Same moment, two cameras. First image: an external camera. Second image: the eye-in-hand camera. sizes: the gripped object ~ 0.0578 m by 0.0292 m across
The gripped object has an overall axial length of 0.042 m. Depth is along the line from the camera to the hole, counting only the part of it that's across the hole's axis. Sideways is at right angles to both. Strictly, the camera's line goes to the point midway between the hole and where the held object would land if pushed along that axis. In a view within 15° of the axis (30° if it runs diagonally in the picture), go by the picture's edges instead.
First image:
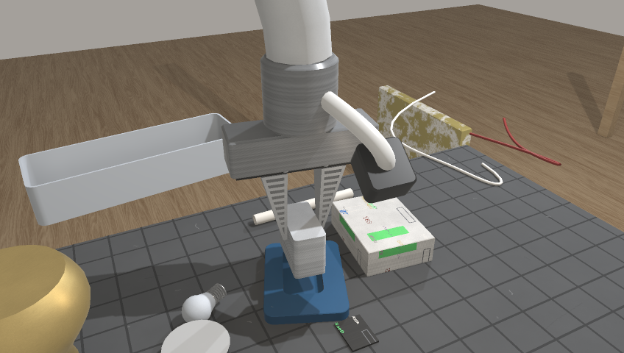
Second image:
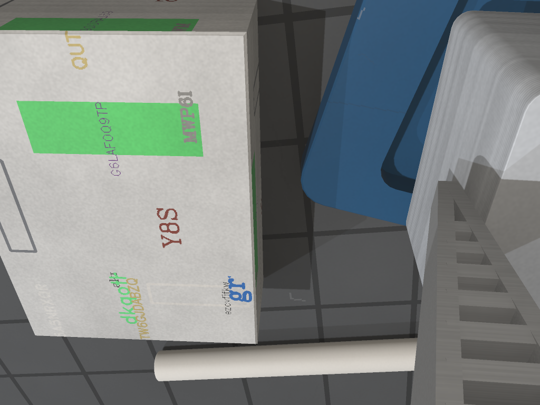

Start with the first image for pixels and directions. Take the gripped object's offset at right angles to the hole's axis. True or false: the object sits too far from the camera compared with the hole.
True

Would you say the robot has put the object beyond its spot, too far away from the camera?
Yes

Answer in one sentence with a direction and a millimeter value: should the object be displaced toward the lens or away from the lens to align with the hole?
It should be displaced 7.6 mm toward the lens.

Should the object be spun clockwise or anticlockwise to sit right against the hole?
clockwise
